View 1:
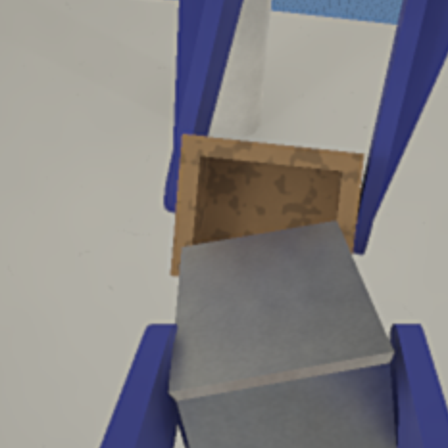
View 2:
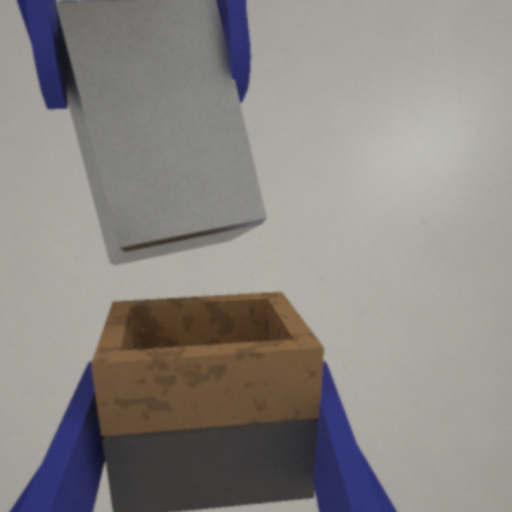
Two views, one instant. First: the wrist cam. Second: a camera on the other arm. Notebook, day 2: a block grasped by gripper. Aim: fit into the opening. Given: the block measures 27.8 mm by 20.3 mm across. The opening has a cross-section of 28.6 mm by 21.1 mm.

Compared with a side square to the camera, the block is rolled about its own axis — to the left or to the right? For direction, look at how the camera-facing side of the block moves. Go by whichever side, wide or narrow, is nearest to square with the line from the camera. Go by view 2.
right

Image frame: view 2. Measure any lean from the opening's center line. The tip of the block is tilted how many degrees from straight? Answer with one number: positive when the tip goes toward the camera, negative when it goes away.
+18°

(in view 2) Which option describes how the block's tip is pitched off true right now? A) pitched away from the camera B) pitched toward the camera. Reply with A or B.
B

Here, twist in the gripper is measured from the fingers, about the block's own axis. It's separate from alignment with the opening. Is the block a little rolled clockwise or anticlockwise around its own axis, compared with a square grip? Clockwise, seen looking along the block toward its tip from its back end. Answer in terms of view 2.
anticlockwise

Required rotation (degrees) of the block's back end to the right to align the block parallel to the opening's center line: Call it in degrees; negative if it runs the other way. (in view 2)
+11

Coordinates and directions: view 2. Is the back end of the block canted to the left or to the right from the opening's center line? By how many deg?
left, 11 degrees

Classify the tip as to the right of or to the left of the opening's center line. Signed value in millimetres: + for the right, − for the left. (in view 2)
-2.9

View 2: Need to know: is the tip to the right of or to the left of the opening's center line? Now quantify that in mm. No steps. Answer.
left, 2.9 mm

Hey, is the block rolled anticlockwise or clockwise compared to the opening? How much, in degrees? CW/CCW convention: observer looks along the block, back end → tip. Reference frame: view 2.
anticlockwise, 15 degrees

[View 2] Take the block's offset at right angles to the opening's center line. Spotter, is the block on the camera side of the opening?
No
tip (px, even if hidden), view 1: [267, 280]
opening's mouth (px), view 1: [265, 215]
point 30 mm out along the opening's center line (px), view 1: [250, 228]
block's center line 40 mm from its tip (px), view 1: [292, 429]
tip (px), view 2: [184, 246]
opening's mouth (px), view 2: [203, 321]
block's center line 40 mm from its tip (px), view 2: [133, 41]
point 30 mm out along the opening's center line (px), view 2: [196, 148]
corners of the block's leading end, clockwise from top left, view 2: [124, 252], [262, 224], [229, 241], [115, 265]
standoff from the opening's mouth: 11.8 mm
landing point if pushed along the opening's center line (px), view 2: [187, 302]
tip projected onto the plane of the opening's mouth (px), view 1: [272, 271]

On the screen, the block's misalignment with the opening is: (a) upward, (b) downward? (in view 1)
(b) downward
